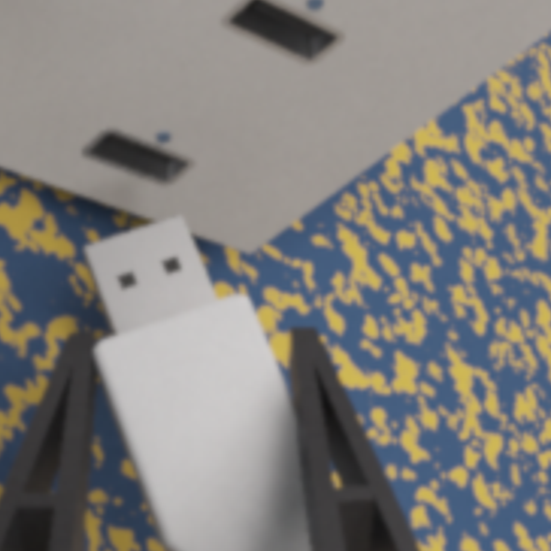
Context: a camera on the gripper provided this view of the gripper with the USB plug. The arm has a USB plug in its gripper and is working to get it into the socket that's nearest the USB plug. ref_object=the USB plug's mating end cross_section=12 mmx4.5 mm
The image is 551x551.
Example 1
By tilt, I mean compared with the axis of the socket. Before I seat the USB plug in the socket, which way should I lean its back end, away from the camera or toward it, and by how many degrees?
Toward the camera, by 9 degrees.

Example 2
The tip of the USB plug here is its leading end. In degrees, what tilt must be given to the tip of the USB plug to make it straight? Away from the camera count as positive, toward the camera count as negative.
+9°

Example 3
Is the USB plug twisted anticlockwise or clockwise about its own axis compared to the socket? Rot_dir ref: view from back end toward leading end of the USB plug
Anticlockwise

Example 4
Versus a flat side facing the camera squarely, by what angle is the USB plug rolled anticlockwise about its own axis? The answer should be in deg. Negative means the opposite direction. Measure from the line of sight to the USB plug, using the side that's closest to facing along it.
-7

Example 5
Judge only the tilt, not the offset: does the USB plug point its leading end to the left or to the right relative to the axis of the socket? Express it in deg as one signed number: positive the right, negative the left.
-17

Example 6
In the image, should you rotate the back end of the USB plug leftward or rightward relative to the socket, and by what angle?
Leftward, 17°

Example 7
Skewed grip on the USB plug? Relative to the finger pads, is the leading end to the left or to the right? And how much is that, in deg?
Left, 20°

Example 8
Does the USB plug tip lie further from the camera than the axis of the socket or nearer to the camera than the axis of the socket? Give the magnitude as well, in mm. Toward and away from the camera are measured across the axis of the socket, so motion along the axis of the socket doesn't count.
Nearer, 8.5 mm

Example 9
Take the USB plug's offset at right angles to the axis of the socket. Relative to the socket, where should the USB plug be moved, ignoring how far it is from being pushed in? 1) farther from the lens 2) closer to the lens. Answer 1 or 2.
1
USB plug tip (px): (132, 237)
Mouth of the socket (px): (138, 157)
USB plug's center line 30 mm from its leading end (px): (227, 476)
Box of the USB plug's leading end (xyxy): [82, 212, 181, 261]
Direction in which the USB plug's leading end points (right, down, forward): [-0.35, -0.83, 0.42]
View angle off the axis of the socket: 54°
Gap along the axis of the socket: 17.6 mm
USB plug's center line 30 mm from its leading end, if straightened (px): (146, 480)
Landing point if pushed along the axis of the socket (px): (126, 117)
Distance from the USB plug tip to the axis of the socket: 8.6 mm
